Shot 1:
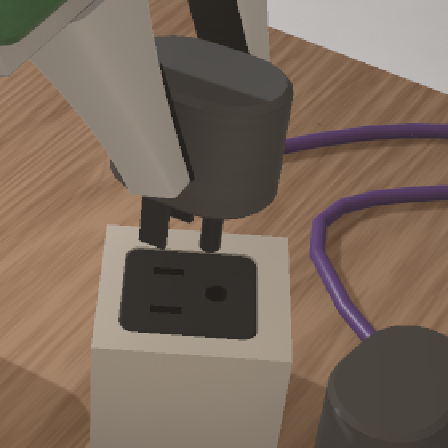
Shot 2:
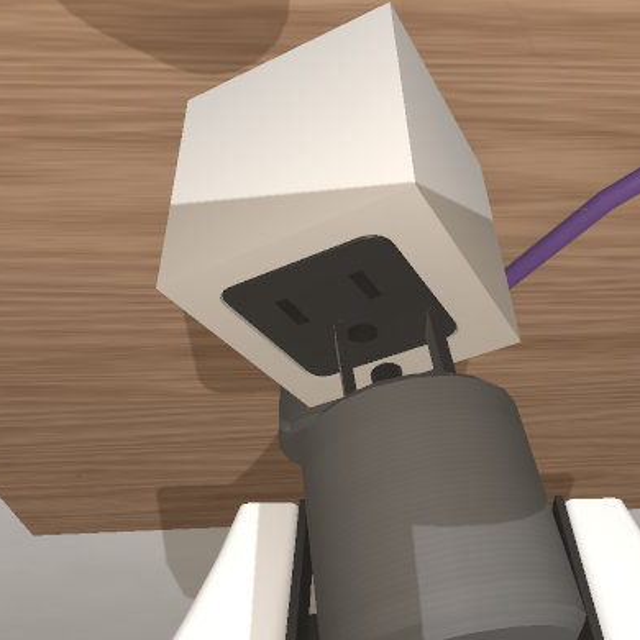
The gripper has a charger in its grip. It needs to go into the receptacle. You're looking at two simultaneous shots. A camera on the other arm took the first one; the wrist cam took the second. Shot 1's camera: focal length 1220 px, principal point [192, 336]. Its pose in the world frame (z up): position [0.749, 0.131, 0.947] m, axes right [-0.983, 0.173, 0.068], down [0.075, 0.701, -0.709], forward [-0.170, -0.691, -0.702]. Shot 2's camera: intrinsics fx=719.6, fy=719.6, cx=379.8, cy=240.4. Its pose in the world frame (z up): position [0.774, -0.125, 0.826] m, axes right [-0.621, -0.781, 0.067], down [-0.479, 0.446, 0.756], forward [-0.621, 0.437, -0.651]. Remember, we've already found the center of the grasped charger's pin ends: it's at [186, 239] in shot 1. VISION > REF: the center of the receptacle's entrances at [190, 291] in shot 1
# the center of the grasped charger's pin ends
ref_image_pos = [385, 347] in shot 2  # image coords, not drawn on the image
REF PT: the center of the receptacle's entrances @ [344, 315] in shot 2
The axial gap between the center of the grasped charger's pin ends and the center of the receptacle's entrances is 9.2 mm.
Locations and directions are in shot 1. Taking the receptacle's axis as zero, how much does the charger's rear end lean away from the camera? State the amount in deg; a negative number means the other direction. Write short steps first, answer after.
Tip at [186, 239]
30 mm back along its center line: [199, 120]
If it were straight, that would be at [195, 128]
The difference has a component of 8.8 px away from the camera
At about 2.79 px/mm, that's 8.8 / 2.79 = 3.2 mm
Its rear end leans asin(3.2 / 30) = 6° that way, so its tip points toward the camera
Final answer: 6
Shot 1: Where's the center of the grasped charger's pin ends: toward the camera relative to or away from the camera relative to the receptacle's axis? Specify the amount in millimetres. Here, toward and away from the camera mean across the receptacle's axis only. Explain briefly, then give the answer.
Shot 1: tip at [186, 239], receptacle at [190, 291]
Shot 2: tip at [385, 347], receptacle at [344, 315]
Let g be the gap along the axis, d the offset away from shot 1's camera, and s the offset to the right in shot 1
s ≈ -1.9 mm
In shot 1 it looks 11.6 mm out along the axis: 0.74 g + 0.68 d = 11.6
In shot 2 it looks 4.8 mm out along the axis: 0.82 g - 0.25 d + 0.51 s = 4.8
Solving: g = 9.2 mm, d = 7.1 mm
Final answer: 7.1 mm away
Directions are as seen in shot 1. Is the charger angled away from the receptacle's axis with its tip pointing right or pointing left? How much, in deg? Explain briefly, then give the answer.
Tip at [186, 239]
30 mm back along its center line: [199, 120]
If it were straight, that would be at [195, 128]
The difference has a component of 3.2 px right
At about 4.82 px/mm, that's 3.2 / 4.82 = 0.7 mm
Its rear end leans asin(0.7 / 30) = 1° that way, so its tip points left
Final answer: 1 deg left
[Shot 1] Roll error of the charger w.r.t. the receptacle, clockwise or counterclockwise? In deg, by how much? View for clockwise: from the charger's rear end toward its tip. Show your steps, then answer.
Across its tip, its midline runs from [154, 227] to [218, 251]
Matched to the receptacle, that would run from [149, 235] to [222, 242]
So it's rolled about 27° clockwise
Final answer: 27 deg clockwise
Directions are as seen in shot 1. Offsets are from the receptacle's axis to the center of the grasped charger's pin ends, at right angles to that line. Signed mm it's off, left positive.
1.9 mm
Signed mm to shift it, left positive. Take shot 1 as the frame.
-1.9 mm
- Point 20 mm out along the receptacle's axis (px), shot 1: [196, 223]
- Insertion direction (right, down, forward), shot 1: [-0.07, 0.71, 0.70]
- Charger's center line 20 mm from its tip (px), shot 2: [413, 480]
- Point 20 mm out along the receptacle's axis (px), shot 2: [350, 435]
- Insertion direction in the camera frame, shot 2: [-0.07, -0.76, 0.65]
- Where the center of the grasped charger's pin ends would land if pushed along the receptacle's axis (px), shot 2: [381, 295]
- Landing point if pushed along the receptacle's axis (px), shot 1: [183, 269]
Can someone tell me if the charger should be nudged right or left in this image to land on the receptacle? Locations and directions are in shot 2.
It should be nudged left.
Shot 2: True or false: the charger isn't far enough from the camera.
True
